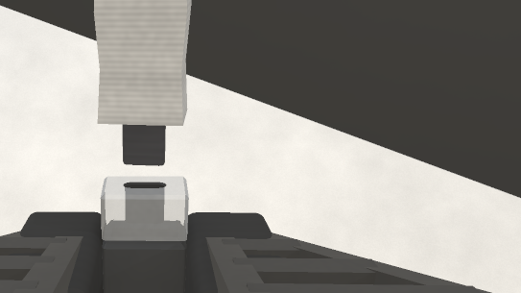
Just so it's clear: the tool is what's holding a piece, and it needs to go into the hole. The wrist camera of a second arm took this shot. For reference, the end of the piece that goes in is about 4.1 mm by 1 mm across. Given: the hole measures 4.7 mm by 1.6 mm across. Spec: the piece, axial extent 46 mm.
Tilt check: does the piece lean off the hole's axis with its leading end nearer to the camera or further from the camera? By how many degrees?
0.0 degrees
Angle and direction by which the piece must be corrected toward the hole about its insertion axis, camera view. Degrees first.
6.5° counterclockwise
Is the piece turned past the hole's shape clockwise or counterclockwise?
clockwise
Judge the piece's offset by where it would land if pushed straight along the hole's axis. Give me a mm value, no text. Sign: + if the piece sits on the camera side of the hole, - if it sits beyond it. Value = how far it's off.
11
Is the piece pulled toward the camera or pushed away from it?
pulled
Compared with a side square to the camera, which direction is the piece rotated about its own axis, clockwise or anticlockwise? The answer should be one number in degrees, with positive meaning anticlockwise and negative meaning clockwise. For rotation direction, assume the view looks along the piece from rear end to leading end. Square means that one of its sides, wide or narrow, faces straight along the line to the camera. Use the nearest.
-7.2
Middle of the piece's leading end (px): (143, 163)
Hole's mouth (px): (144, 185)
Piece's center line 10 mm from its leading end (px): (144, 55)
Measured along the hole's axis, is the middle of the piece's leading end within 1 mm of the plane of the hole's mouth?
No
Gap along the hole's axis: 6 mm
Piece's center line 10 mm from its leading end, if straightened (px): (144, 55)
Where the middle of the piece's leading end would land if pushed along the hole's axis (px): (143, 223)
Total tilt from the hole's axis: 0.0 degrees
